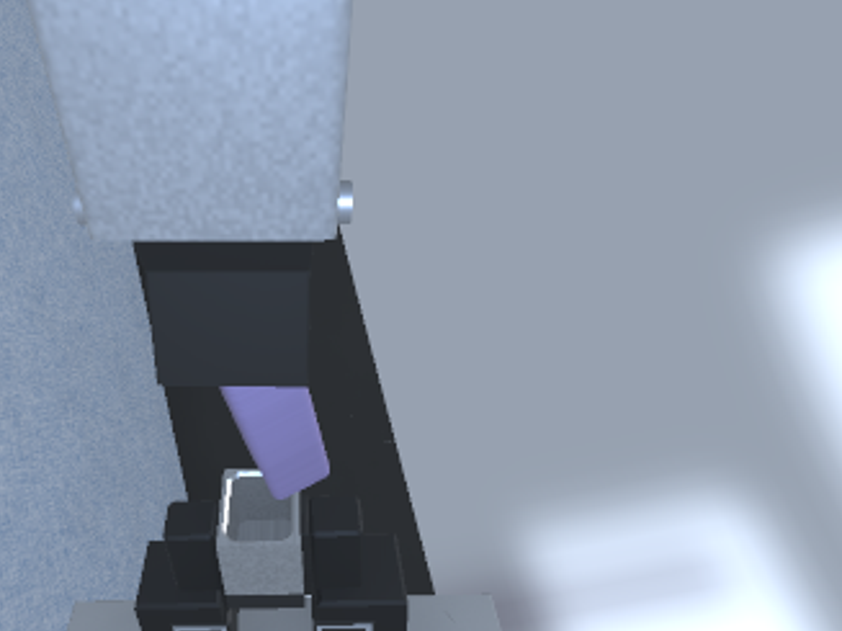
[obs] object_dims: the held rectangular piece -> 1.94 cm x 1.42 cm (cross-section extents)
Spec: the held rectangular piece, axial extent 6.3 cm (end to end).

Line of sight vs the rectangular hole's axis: 41 degrees
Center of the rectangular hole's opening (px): (259, 504)
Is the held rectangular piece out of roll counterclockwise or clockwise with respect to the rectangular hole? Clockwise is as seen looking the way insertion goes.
Counterclockwise
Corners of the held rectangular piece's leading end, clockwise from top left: (241, 435), (294, 407), (333, 473), (276, 503)
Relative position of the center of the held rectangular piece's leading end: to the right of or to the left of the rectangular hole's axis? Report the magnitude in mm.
Right, 7.8 mm
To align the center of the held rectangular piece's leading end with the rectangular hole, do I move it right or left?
Left
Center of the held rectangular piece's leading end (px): (285, 453)
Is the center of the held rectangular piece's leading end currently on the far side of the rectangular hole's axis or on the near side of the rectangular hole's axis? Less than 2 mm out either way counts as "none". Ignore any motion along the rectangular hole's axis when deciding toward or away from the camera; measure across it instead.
Near side
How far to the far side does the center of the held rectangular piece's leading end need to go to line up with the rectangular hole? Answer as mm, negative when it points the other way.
5.5
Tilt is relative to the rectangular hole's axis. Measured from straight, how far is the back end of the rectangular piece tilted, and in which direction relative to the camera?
17°, toward the camera
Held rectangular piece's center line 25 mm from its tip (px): (264, 396)
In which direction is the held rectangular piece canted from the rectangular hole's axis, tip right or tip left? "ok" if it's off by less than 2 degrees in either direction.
Right
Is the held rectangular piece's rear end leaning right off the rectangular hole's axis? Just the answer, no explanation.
No
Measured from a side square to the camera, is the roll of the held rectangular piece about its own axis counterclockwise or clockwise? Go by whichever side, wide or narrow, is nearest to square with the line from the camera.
Counterclockwise
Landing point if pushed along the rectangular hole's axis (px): (291, 518)
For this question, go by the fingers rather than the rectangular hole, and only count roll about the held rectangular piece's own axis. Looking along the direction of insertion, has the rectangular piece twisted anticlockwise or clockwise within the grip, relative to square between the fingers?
anticlockwise
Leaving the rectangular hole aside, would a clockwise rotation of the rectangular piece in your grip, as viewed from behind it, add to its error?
No
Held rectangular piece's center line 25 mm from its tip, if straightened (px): (277, 366)
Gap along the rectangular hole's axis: 22.3 mm
